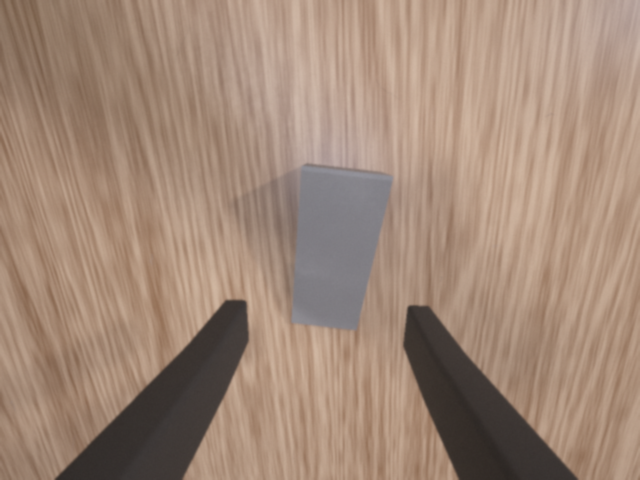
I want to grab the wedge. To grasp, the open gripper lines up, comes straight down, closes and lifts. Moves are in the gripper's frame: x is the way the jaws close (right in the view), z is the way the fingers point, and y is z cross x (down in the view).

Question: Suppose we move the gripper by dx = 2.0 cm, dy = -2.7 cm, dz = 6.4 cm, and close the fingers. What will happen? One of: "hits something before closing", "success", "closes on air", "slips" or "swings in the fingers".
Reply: hits something before closing

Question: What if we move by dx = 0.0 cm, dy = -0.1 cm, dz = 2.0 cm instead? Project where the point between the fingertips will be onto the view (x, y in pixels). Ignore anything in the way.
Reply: [326, 297]

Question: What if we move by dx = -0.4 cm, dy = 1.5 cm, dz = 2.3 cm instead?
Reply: [318, 325]

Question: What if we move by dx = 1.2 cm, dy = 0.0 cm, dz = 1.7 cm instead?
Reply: [353, 305]

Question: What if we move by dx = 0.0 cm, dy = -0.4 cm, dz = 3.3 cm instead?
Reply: [327, 280]
